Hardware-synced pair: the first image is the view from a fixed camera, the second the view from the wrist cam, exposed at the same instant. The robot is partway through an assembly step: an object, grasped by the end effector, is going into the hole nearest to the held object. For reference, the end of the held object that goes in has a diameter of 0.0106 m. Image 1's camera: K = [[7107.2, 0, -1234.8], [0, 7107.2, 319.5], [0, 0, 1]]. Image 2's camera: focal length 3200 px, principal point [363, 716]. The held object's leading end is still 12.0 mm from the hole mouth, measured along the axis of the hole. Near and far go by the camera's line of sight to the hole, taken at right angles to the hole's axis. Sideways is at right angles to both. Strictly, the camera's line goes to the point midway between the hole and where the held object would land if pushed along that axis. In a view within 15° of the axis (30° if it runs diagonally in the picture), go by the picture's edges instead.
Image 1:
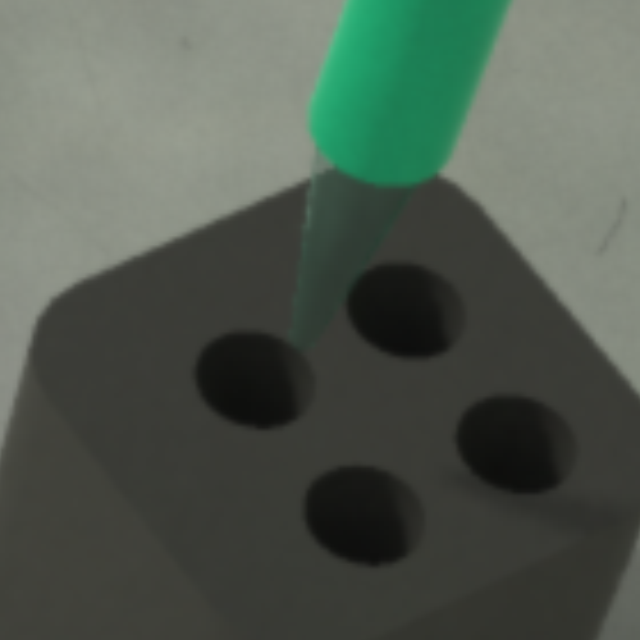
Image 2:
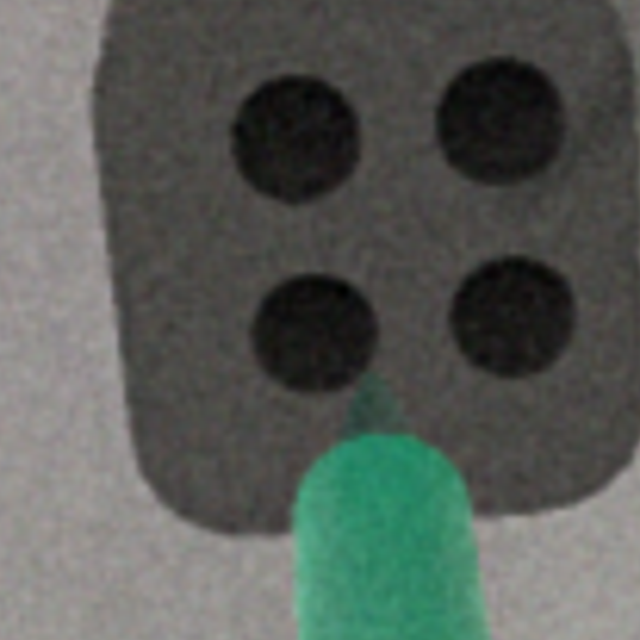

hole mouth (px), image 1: [255, 379]
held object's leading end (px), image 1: [301, 342]
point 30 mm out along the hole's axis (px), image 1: [317, 183]
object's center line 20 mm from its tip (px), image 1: [351, 207]
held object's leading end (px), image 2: [371, 386]
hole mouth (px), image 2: [314, 334]
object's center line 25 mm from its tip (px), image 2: [380, 487]
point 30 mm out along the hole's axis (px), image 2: [317, 459]
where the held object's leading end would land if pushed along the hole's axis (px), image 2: [368, 339]
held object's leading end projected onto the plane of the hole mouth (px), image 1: [276, 418]

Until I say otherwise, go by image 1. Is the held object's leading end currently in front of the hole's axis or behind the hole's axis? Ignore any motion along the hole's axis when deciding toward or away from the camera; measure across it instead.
in front

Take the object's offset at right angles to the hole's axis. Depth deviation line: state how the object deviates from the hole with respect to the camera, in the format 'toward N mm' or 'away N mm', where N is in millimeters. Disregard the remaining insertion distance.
toward 4 mm

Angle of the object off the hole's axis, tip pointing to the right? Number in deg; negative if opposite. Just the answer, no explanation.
-1.4
